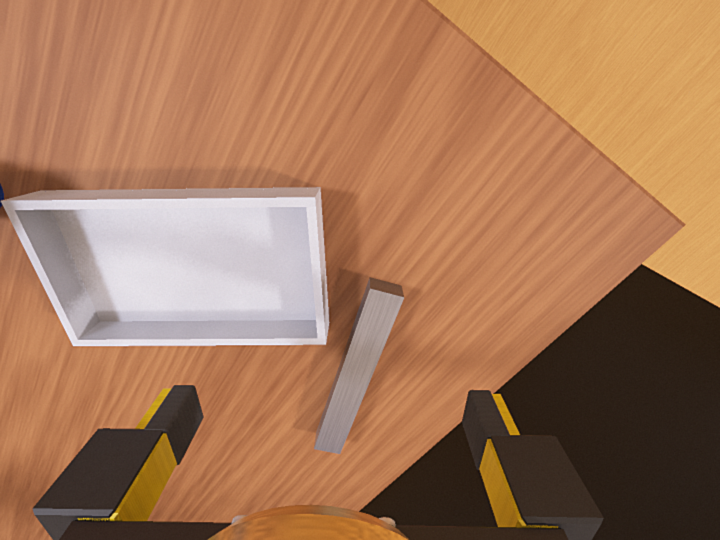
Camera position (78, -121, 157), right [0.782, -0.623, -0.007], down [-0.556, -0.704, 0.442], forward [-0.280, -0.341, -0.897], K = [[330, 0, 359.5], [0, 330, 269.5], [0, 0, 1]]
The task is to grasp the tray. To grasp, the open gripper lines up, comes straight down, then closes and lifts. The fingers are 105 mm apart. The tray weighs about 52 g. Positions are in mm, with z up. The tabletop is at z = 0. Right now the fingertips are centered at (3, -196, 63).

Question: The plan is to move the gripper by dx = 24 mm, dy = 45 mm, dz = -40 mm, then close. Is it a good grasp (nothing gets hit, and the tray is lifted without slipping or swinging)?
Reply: No

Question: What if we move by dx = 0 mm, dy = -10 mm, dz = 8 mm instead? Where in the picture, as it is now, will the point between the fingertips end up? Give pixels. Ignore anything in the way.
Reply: (347, 435)

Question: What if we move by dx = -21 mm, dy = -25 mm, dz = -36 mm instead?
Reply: (338, 393)

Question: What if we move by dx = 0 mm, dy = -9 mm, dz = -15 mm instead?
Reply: (348, 387)

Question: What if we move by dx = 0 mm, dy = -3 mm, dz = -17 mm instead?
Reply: (340, 376)

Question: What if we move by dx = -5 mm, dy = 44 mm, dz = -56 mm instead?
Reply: (277, 271)

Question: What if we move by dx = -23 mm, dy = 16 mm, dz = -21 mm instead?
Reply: (274, 368)

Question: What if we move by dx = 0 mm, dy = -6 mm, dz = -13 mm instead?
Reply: (344, 387)

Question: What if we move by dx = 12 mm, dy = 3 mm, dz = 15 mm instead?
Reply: (348, 419)
